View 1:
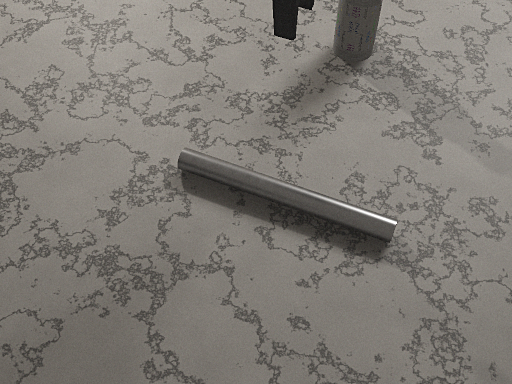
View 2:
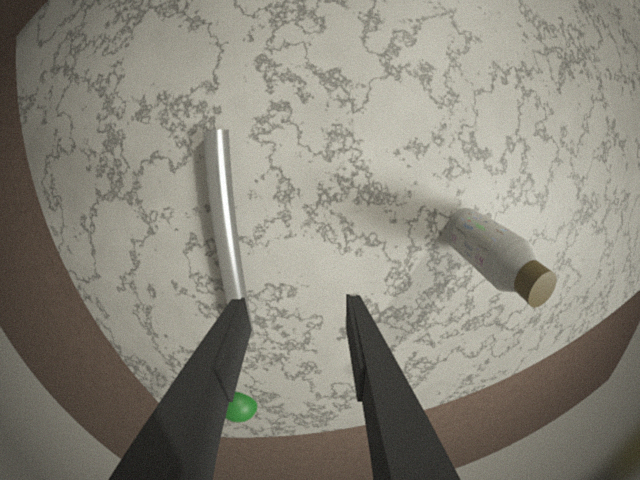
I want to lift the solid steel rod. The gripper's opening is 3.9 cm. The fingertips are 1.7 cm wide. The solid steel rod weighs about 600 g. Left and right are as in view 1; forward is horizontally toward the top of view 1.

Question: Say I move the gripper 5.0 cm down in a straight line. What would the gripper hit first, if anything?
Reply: Nothing
